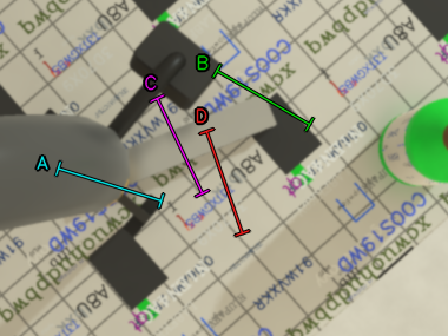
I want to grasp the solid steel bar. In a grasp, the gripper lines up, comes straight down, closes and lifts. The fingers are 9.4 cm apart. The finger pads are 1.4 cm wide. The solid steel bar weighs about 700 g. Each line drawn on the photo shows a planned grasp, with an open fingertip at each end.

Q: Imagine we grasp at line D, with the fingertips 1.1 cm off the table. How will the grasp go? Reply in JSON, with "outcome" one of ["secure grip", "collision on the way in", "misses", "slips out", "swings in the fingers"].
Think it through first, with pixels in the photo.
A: Open fingertips: (206, 131) and (242, 233)
Way in: a finger hits the solid steel bar at (201, 132).
Answer: {"outcome": "collision on the way in"}
